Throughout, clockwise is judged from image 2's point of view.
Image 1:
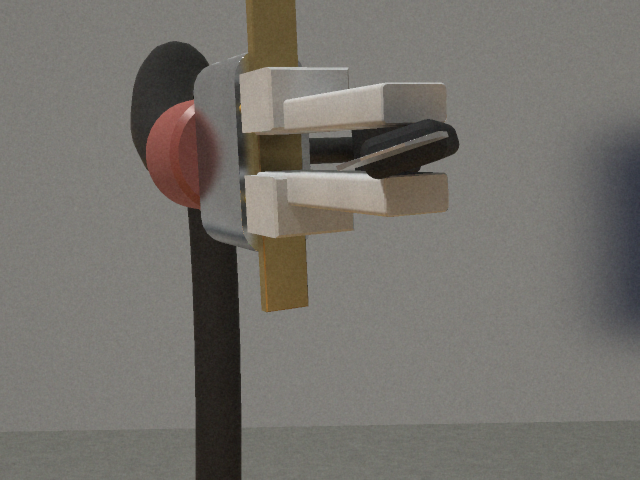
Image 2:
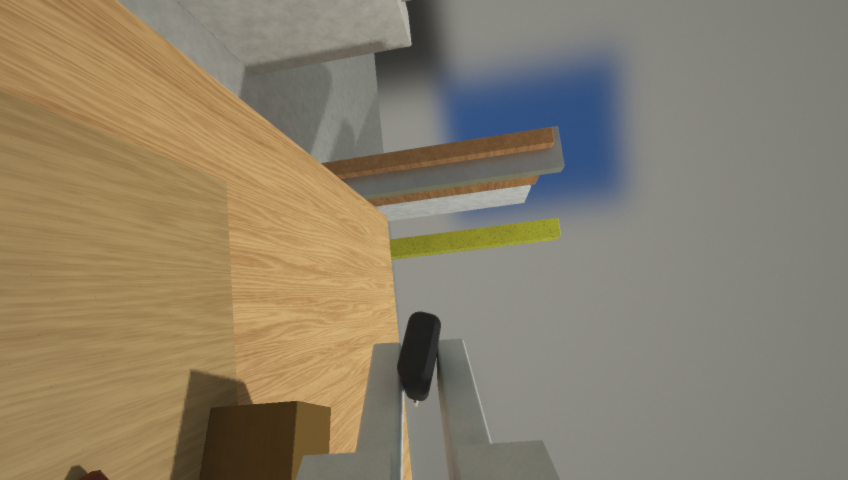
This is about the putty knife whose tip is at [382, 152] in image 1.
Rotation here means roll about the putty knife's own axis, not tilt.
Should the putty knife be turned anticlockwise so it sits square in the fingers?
yes
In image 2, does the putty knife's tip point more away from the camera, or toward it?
away
